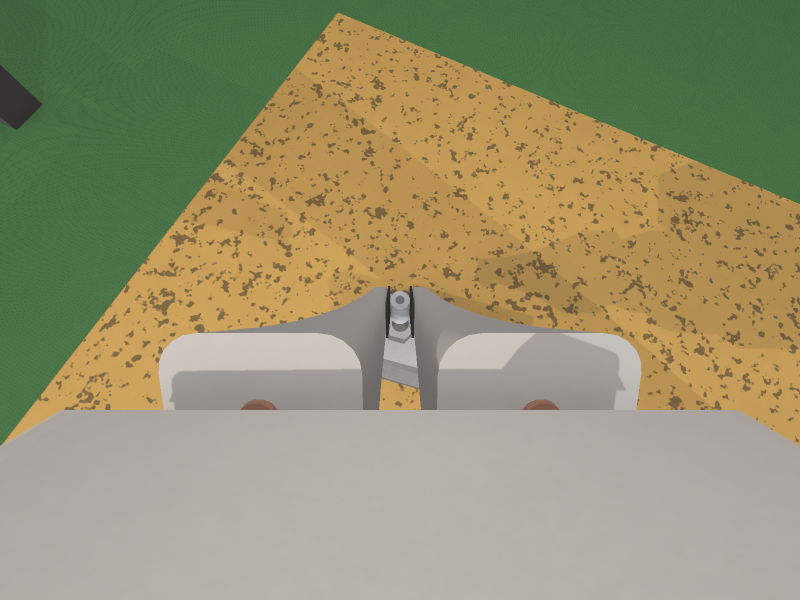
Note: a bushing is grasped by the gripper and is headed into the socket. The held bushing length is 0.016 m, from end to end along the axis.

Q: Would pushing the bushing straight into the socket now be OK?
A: Not yet. Tilt the bushing's top 2° right and 8° down in the image, pivoting on its leading end. Shift the bushing 1.8 mm right and 6.5 mm up in the image. Then guide it straight in.
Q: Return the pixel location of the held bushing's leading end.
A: [400, 315]
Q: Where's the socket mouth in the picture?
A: [400, 323]
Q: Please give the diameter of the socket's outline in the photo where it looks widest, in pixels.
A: 17 px
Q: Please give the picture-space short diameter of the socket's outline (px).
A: 16 px
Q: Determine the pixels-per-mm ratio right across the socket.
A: 1.9
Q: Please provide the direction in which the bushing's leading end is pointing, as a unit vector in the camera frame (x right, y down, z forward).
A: [0.00, 0.43, 0.90]
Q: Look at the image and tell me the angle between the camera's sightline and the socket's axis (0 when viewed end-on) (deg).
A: 15°
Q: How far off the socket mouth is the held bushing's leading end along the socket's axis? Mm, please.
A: Hard to tell from nearly end-on: probably 21 to 43 mm. A look from the side would help.
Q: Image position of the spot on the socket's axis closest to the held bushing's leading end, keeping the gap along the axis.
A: [404, 301]
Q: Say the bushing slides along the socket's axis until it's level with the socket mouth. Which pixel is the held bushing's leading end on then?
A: [396, 335]
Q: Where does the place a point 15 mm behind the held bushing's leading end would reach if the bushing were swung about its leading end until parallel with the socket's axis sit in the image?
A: [401, 305]
